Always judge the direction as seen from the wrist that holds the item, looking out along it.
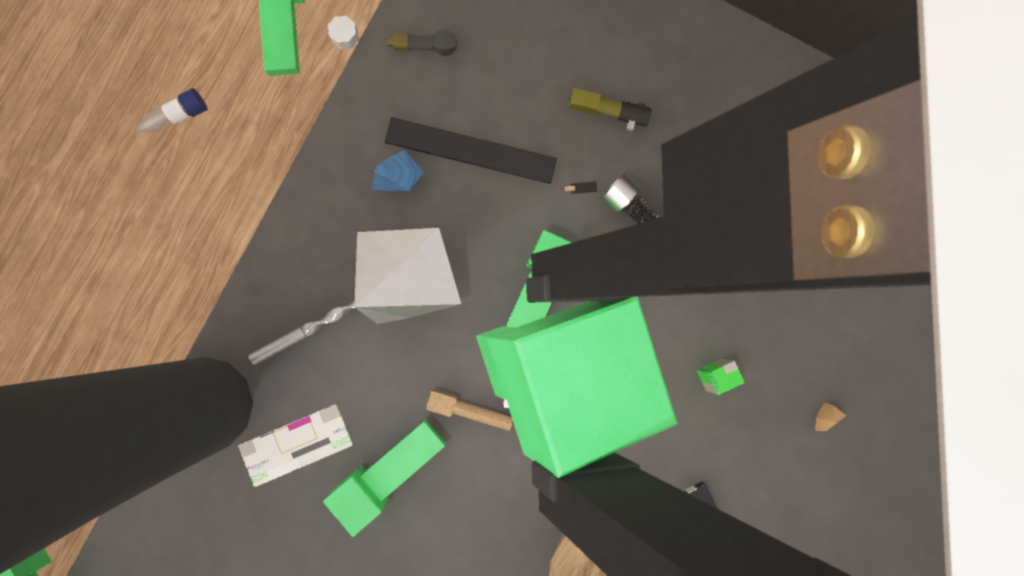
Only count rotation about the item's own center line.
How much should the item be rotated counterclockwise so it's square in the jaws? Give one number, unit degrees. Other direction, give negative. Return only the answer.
-16.6
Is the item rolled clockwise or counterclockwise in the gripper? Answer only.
Counterclockwise
